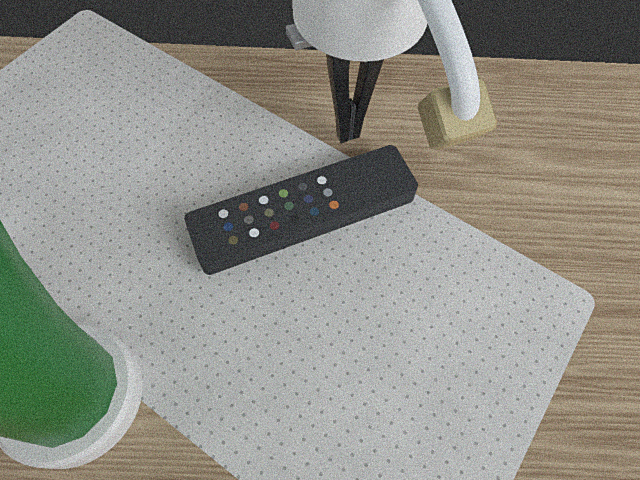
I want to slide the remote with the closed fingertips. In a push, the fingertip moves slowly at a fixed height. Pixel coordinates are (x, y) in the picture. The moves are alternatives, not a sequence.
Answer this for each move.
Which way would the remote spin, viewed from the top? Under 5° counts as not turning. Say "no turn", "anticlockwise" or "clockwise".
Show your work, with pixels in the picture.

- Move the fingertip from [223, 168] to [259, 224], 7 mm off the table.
Center of mass: [303, 207]
Looking along the push, its line passes 37 mm right of the center of mass.
Pushing on the right turns it counterclockwise.
Answer: anticlockwise

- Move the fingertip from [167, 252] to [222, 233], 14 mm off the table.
Center of mass: [303, 207]
Looking along the push, its line passes 1 mm right of the center of mass.
That leaves almost no lever to turn it.
Answer: no turn

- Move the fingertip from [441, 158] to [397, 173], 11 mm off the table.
Center of mass: [303, 207]
The line of the push goes through the center of mass.
That leaves almost no lever to turn it.
Answer: no turn

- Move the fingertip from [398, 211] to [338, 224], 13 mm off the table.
Center of mass: [303, 207]
Looking along the push, its line passes 23 mm left of the center of mass.
The fingertip meets that side 81° from head-on, so it slides along it, and the force ends up near the center of mass.
Answer: no turn

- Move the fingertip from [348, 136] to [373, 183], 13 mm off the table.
Center of mass: [303, 207]
Looking along the push, its line passes 59 mm left of the center of mass.
Pushing on the left turns it clockwise.
Answer: clockwise

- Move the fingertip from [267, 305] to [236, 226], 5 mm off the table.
Center of mass: [303, 207]
Looking along the push, its line passes 53 mm left of the center of mass.
Pushing on the left turns it clockwise.
Answer: clockwise
